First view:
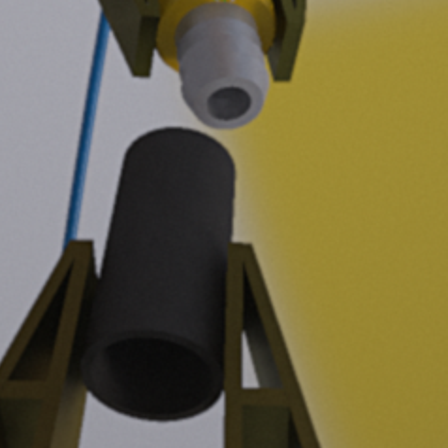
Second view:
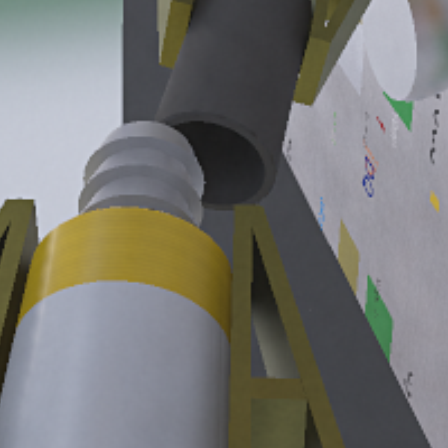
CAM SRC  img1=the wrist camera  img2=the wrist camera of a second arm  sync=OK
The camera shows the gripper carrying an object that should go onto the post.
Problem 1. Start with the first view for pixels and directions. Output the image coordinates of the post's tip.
(228, 103)

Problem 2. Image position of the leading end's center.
(179, 168)

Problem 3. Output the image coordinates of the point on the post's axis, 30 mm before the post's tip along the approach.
(260, 271)

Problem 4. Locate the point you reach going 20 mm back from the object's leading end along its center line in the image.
(164, 281)

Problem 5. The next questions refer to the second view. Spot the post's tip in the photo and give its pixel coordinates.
(146, 155)

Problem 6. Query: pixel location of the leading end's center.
(209, 163)

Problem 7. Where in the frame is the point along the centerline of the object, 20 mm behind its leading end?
(240, 59)

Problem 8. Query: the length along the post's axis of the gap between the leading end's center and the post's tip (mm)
6

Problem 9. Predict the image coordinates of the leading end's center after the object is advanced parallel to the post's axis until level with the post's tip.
(207, 202)

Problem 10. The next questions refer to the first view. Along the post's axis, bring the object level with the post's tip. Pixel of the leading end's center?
(175, 138)

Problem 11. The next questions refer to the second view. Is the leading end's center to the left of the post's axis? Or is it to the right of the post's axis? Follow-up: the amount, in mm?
8 mm right

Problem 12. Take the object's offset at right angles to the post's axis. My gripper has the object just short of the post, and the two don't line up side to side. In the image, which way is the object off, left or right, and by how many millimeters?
Right, 8 mm

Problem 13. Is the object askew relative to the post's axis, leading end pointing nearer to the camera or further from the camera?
further

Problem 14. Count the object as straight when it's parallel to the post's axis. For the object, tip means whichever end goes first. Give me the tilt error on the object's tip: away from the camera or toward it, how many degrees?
Away from the camera, 2°

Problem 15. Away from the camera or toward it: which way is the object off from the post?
away

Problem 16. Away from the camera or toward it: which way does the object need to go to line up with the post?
toward

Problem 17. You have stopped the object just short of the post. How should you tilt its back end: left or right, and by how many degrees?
Left, 11°
